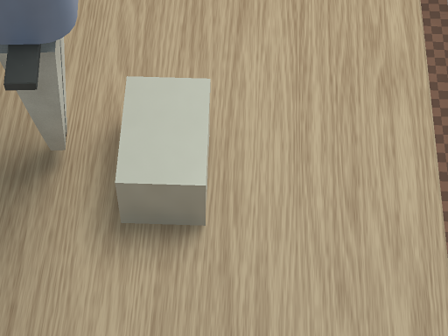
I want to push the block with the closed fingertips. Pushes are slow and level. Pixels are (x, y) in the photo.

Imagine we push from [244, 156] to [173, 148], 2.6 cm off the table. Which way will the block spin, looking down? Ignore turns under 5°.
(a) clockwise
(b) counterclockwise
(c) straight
c
